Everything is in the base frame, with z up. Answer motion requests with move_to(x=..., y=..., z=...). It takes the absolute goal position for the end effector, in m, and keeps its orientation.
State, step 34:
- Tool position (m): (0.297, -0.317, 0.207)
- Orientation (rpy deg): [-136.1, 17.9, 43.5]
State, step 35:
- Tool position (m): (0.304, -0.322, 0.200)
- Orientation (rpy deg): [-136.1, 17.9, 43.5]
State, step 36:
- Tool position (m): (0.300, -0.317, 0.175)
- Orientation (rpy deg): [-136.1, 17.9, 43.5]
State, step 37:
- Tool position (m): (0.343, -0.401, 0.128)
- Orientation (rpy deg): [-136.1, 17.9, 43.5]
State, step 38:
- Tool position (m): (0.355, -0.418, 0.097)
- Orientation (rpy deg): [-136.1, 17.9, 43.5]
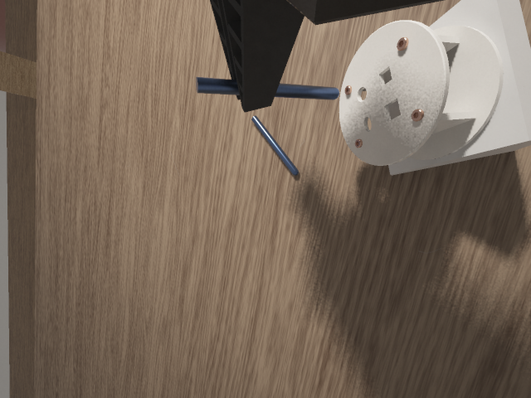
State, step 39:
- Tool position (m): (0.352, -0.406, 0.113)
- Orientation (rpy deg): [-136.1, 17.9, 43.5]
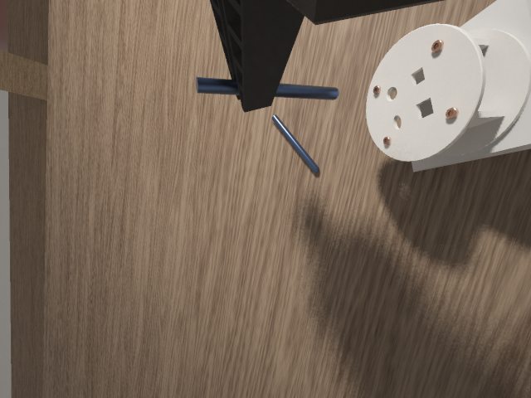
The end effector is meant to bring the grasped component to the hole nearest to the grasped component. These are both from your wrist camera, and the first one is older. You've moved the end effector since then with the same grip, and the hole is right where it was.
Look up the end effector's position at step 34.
(0.297, -0.317, 0.207)
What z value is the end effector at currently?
0.113 m
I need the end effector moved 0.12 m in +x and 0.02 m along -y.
move_to(x=0.472, y=-0.426, z=0.113)
